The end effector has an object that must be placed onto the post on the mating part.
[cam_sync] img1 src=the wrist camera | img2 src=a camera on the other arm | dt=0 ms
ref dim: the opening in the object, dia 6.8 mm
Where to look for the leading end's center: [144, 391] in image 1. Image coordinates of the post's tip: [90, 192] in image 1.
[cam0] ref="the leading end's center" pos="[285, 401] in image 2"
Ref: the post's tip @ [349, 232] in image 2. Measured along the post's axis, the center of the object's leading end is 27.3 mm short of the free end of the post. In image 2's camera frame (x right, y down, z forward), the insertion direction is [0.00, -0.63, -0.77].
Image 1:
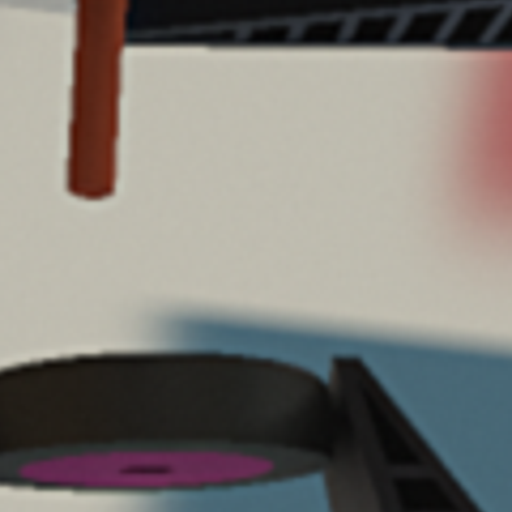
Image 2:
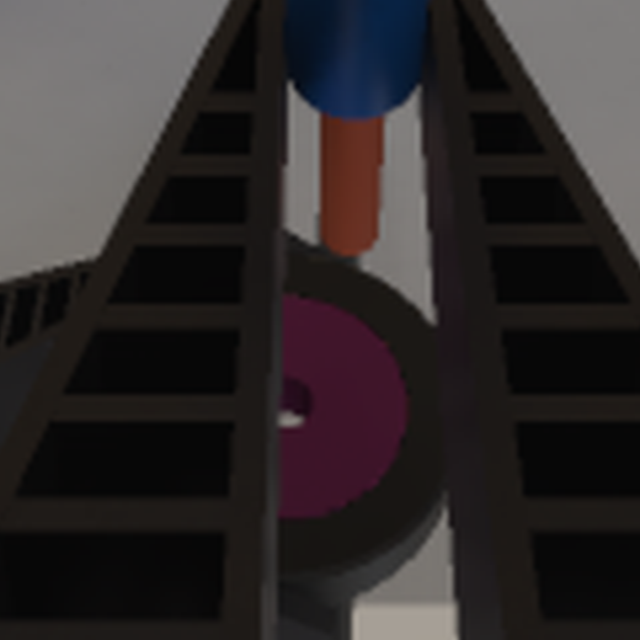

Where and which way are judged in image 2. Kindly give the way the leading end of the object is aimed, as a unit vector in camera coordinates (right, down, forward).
[0.02, -0.68, -0.73]
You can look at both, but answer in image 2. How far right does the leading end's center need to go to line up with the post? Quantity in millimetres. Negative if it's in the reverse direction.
7.6
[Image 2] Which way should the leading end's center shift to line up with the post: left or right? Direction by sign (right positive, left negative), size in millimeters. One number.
7.6
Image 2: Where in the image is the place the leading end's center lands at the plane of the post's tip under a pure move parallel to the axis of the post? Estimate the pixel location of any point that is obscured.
[281, 294]
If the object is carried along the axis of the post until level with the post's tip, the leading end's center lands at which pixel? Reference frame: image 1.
[154, 176]
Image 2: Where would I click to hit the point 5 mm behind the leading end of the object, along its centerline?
[285, 420]
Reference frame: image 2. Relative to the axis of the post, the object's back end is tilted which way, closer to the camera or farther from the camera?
closer
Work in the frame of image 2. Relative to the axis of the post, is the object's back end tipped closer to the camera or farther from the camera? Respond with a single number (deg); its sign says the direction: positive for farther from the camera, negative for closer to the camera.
-4
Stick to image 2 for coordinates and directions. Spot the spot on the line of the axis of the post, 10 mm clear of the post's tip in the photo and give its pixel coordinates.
[348, 276]
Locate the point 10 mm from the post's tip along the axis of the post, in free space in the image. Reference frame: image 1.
[86, 266]
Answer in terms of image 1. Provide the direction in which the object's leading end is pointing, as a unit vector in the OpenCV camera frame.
[-0.02, -0.98, 0.20]
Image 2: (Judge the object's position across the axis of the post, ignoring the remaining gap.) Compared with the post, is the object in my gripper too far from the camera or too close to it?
It's too close to the camera.
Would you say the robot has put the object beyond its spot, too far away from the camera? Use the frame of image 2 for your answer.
No
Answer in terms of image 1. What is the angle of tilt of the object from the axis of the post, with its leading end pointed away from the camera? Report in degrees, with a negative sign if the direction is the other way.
1
